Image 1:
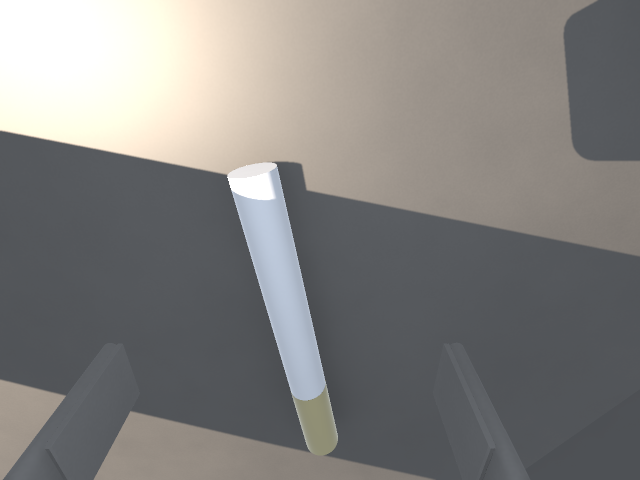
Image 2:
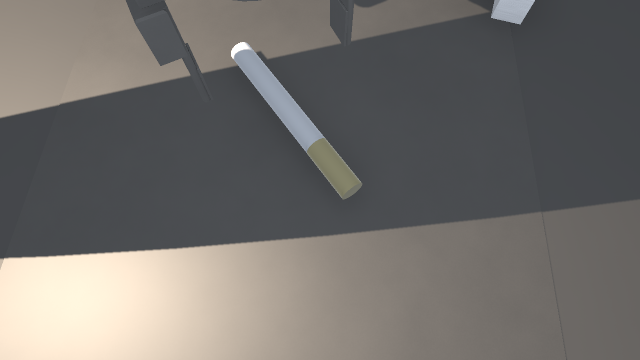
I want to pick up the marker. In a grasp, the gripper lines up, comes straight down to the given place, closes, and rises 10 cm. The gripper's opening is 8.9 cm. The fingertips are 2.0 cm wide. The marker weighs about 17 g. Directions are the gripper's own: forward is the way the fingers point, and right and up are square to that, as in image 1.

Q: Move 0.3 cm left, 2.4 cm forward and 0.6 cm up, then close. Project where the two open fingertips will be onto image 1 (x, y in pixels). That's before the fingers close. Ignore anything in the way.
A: (152, 301) and (409, 301)

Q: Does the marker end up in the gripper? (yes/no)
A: no

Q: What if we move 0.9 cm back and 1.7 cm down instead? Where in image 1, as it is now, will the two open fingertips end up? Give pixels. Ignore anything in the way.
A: (132, 432) and (437, 432)

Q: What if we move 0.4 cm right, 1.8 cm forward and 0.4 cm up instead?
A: (167, 317) and (434, 317)
